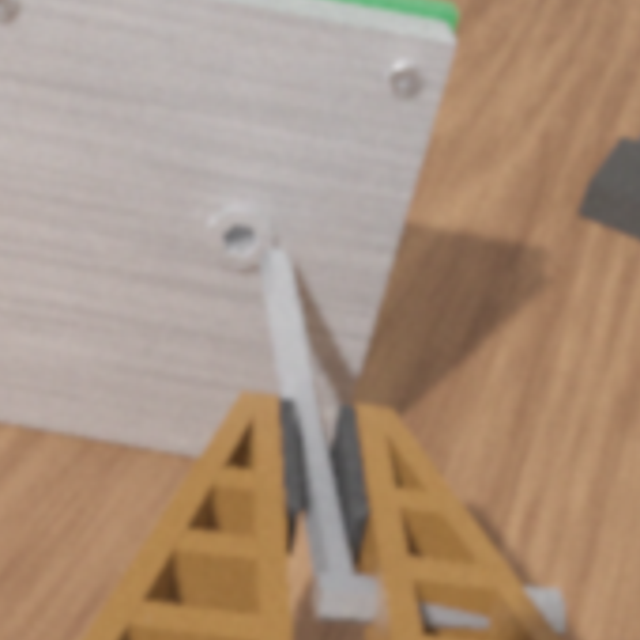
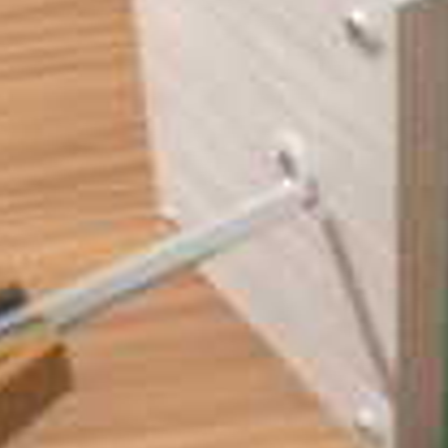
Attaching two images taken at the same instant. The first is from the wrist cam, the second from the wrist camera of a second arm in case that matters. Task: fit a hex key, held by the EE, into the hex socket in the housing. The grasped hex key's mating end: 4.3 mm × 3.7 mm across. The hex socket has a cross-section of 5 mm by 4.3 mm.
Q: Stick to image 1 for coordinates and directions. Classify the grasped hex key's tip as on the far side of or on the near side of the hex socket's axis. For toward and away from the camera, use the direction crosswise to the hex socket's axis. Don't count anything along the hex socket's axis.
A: far side

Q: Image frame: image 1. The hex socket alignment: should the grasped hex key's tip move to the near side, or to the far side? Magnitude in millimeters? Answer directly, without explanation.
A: 1.8 mm to the near side

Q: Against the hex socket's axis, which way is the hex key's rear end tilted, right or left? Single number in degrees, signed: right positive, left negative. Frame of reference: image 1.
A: +3.1

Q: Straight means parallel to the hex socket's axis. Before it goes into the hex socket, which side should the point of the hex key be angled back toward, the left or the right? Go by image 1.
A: It should be angled back toward the right.

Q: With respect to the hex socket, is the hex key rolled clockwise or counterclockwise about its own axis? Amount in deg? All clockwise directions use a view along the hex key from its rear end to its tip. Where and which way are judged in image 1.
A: Hard to tell from this view: somewhere between 11.0 degrees clockwise and 21.0 degrees counterclockwise. A closer look or another angle would help.

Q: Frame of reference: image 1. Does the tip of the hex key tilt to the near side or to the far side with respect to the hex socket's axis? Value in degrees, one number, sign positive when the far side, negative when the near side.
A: -0.7
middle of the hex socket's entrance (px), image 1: (240, 239)
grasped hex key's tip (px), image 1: (274, 260)
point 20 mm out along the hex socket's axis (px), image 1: (244, 324)
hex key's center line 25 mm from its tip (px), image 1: (296, 374)
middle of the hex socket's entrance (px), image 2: (287, 170)
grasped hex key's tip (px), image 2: (288, 201)
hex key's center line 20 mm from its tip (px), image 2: (144, 269)
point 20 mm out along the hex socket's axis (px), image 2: (141, 231)
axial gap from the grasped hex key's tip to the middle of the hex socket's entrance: 2.8 mm
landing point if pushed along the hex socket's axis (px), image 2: (309, 192)
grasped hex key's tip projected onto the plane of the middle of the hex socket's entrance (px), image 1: (273, 249)
